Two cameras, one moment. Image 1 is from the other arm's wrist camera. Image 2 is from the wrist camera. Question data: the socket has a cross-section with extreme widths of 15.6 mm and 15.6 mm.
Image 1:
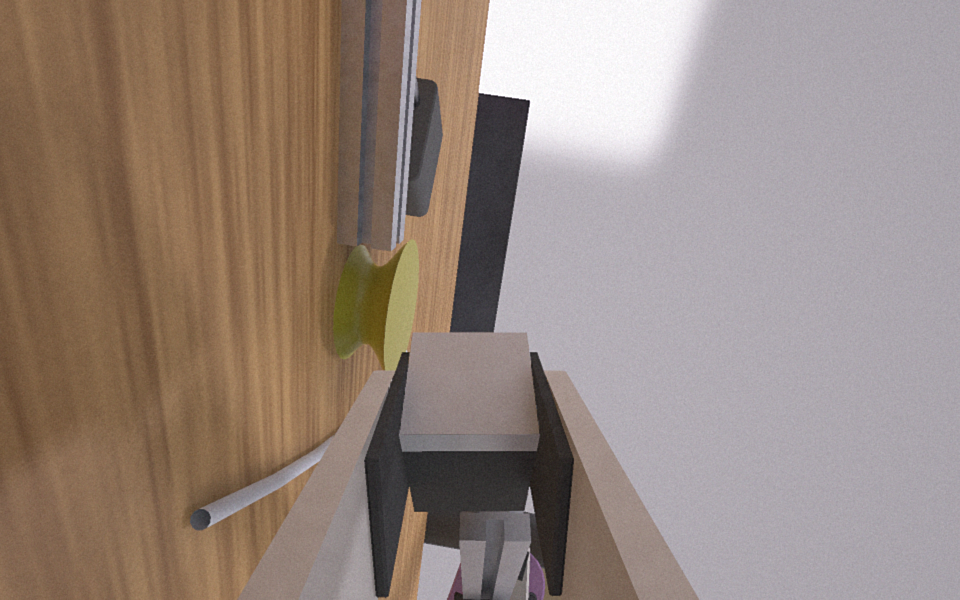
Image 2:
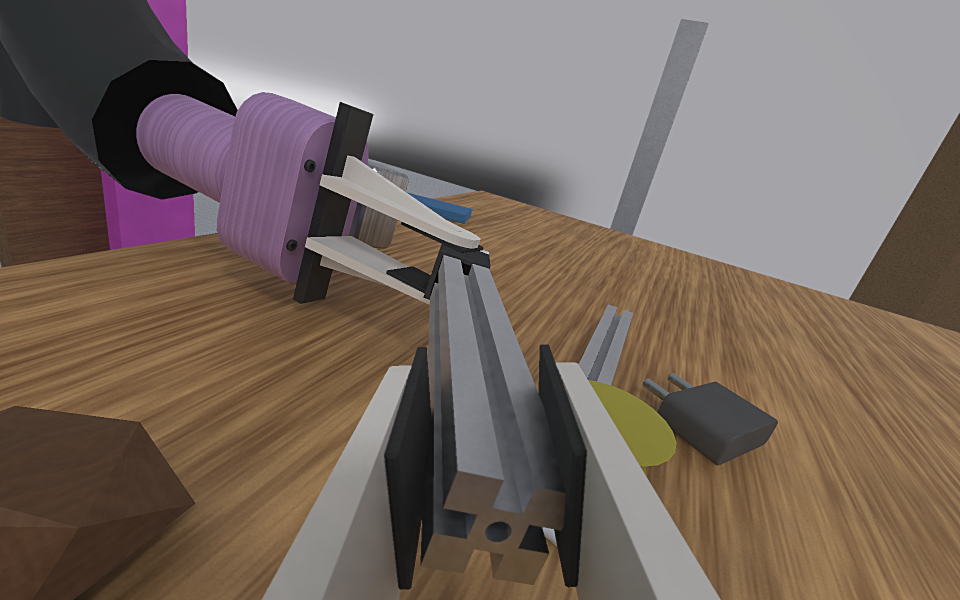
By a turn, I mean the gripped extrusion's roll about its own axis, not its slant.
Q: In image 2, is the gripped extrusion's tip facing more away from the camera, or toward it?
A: away
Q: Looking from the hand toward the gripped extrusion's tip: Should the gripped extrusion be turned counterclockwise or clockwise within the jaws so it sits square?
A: counterclockwise
